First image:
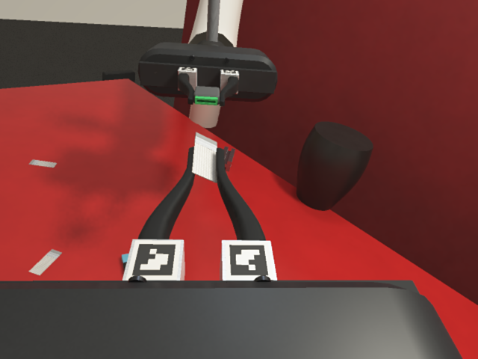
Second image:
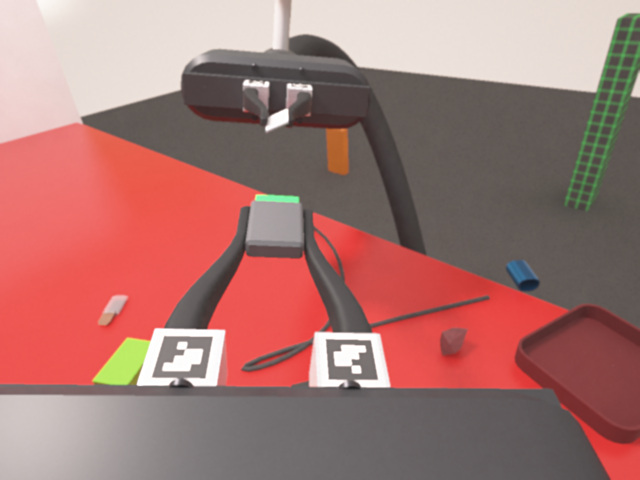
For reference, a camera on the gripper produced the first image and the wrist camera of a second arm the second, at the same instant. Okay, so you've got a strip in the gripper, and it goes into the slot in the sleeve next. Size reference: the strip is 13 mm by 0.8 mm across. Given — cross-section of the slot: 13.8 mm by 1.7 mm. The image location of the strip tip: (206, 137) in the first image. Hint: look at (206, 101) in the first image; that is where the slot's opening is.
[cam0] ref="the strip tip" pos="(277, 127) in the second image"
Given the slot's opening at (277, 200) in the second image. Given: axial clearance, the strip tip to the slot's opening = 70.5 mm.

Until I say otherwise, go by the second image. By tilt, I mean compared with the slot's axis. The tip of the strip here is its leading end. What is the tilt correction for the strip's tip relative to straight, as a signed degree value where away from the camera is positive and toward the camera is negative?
+10°
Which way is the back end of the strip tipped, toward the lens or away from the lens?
Away from the lens
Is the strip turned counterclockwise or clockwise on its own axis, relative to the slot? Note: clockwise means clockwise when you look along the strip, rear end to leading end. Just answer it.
clockwise
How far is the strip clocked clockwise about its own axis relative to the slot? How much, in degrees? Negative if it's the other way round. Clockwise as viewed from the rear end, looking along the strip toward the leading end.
27
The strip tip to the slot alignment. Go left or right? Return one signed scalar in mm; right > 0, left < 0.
2.1
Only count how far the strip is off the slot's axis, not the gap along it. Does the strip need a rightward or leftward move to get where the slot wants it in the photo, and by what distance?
Rightward, 2.1 mm
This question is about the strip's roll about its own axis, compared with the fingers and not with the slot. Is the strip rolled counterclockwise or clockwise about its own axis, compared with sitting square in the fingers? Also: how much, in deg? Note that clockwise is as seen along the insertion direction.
27 degrees clockwise
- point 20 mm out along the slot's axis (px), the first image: (205, 109)
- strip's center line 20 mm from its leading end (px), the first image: (205, 158)
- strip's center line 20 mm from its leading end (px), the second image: (277, 119)
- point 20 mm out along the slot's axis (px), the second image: (278, 175)
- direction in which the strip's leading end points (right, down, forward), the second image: [0.08, 0.47, -0.88]
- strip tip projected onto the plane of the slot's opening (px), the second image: (272, 200)
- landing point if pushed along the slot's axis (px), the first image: (209, 101)
